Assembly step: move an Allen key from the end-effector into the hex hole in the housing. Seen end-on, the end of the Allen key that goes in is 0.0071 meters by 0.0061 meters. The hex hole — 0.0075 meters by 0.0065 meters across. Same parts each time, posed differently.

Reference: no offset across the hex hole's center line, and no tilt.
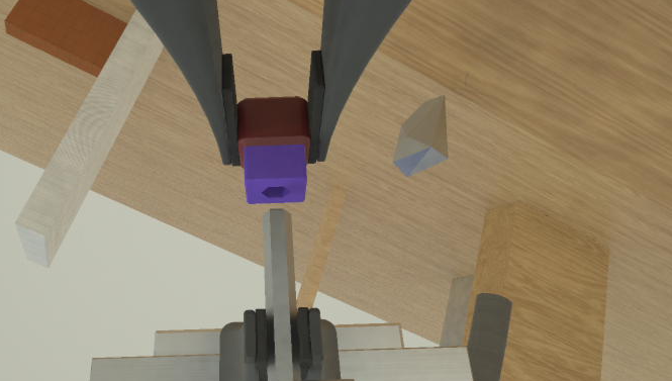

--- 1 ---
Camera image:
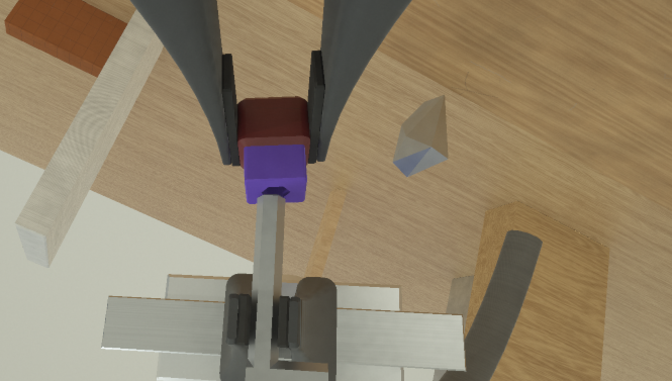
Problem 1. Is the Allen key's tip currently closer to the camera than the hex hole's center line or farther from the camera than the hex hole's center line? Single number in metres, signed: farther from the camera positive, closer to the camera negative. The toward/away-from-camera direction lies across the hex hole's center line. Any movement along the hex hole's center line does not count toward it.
0.0010
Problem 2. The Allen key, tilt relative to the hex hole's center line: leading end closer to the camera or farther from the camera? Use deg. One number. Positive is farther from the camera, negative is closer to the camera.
-9
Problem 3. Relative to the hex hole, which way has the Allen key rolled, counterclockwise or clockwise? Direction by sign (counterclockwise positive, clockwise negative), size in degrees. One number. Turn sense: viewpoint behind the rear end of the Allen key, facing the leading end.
3
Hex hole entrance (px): (275, 192)
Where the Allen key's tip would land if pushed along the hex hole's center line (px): (271, 194)

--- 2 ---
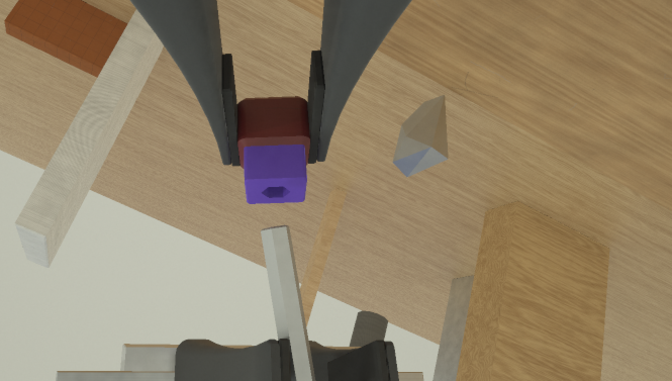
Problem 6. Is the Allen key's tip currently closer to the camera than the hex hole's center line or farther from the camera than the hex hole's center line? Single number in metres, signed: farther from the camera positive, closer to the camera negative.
-0.0047
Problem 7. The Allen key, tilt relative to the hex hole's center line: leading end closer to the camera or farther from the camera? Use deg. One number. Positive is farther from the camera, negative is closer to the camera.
-19
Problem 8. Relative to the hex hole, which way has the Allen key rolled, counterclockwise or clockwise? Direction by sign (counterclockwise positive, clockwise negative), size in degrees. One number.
-14
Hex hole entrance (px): (275, 192)
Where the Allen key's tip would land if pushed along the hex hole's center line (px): (272, 184)
